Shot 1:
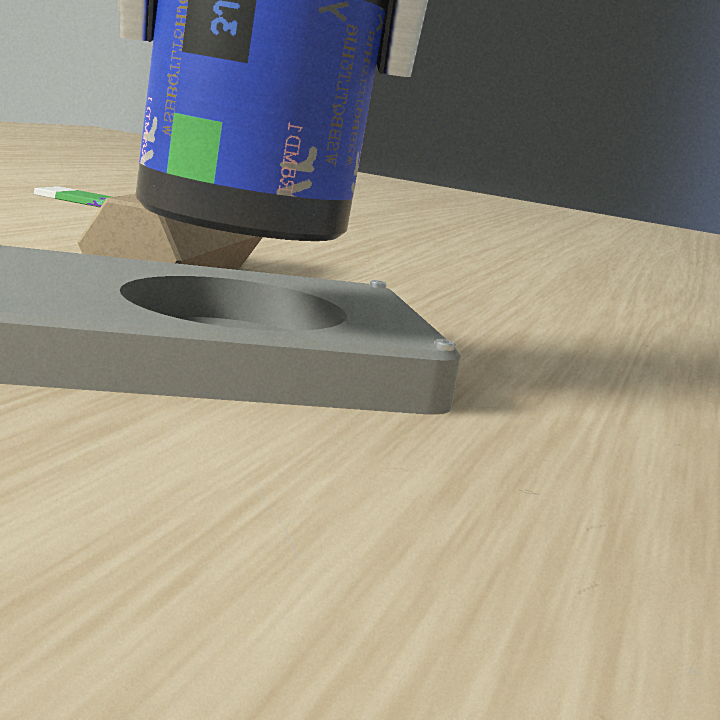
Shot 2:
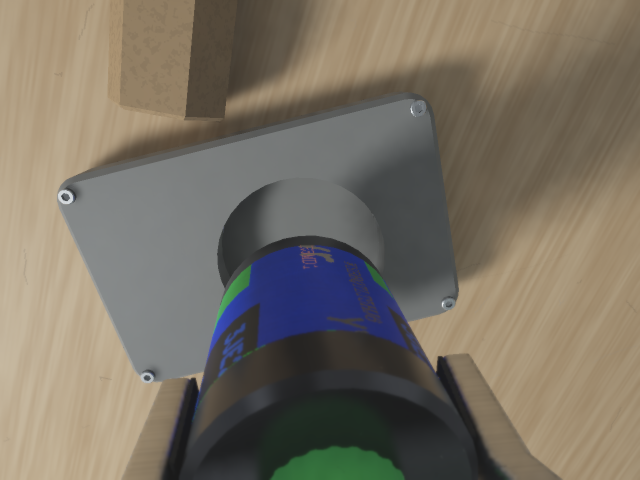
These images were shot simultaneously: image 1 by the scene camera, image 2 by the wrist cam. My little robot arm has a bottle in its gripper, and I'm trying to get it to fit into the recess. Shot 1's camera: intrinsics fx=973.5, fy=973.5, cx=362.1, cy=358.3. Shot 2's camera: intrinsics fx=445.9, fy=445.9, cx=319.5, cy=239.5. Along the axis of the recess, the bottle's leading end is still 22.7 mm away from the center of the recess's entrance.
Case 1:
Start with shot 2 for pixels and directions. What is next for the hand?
Shift the bottle 9 mm closer to the camera. Then push it straight in.
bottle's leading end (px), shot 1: (242, 219)
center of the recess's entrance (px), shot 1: (235, 301)
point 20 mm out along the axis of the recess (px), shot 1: (244, 226)
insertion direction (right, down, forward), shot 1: [-0.14, 0.96, 0.25]
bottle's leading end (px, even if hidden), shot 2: (305, 312)
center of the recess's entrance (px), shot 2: (302, 260)
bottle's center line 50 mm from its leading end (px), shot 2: (322, 428)
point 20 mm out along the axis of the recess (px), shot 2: (304, 284)
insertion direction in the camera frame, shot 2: [-0.07, -0.34, 0.94]
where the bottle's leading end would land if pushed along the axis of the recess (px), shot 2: (303, 282)
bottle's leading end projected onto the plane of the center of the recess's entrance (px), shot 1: (232, 307)
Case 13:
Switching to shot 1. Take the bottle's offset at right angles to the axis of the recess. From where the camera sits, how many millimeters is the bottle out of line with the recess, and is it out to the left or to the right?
1 mm, to the left
